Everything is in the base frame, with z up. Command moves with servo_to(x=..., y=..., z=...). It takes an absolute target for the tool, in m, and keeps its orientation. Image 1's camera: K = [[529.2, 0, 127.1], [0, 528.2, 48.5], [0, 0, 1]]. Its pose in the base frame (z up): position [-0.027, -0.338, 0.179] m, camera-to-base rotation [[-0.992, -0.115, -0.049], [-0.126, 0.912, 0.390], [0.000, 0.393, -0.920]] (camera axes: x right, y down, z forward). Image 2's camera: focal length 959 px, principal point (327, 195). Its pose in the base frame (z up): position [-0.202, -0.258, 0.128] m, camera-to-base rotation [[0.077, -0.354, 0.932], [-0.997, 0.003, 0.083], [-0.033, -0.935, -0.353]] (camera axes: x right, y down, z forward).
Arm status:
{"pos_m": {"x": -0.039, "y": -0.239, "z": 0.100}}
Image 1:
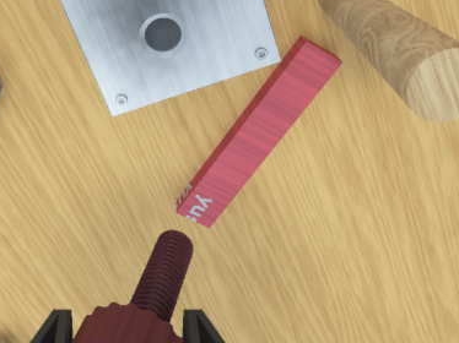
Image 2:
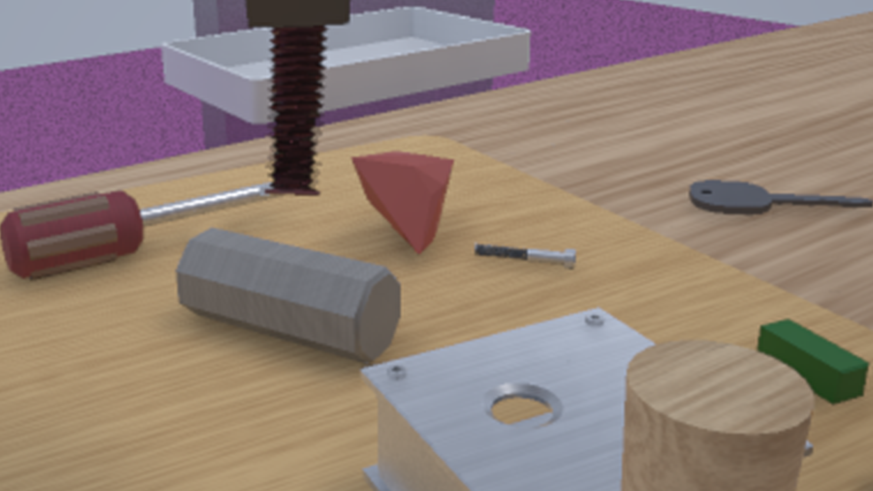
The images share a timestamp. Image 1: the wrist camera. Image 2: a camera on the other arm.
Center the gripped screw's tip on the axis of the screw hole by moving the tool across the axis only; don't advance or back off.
servo_to(x=-0.032, y=-0.280, z=0.100)
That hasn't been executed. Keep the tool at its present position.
servo_to(x=-0.039, y=-0.239, z=0.100)
